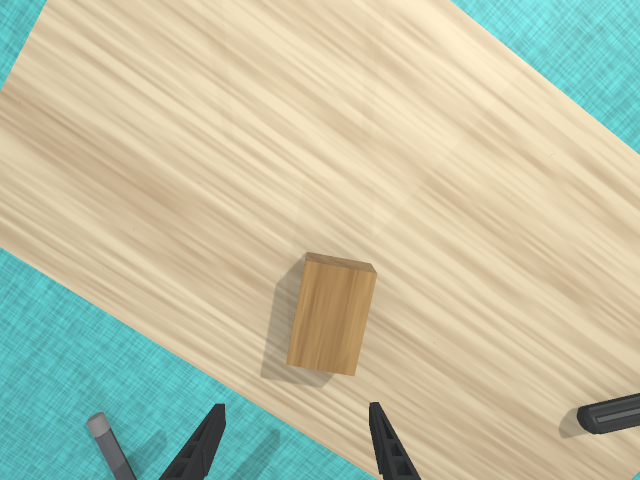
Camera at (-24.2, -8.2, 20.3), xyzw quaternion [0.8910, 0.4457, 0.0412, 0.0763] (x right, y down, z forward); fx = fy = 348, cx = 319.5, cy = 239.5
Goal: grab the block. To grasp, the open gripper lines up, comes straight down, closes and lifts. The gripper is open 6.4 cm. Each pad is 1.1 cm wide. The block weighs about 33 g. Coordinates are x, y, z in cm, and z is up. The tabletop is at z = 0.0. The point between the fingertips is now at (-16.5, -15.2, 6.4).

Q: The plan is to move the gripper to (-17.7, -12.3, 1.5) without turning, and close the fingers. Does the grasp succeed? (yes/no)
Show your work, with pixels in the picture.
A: Open fingertips: (273, 316) and (385, 315)
Their height above the table: 1.5 cm
Way in: clear.
The fingers overlap it by 0.8 cm from their tips.
Width at the pads: 4.1 cm
Once gripped, the pads press on it about 10° from head-on.
Weight: about 33 g
Center of mass: (329, 312), 0.1 cm horizontally from the middle of where it's gripped
The pads can hold that.
Answer: yes

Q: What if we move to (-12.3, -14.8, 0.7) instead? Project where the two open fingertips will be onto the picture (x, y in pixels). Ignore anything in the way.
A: (297, 399) and (400, 398)

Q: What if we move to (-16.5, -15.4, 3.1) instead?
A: (237, 376) and (356, 375)
